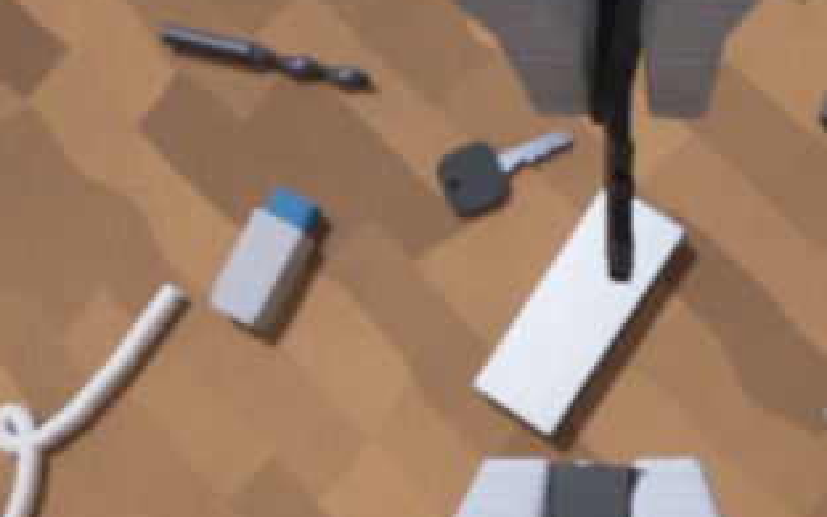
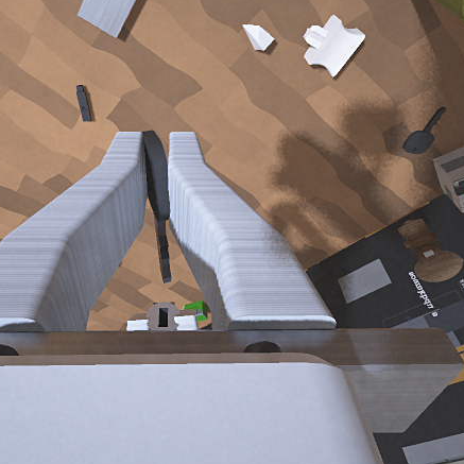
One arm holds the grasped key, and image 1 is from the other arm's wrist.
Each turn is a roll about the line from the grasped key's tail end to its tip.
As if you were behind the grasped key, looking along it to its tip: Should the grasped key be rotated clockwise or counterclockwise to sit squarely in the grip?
Clockwise
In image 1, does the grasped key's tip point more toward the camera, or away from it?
Toward
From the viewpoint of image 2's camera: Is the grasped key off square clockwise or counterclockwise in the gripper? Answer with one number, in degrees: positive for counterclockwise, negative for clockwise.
15
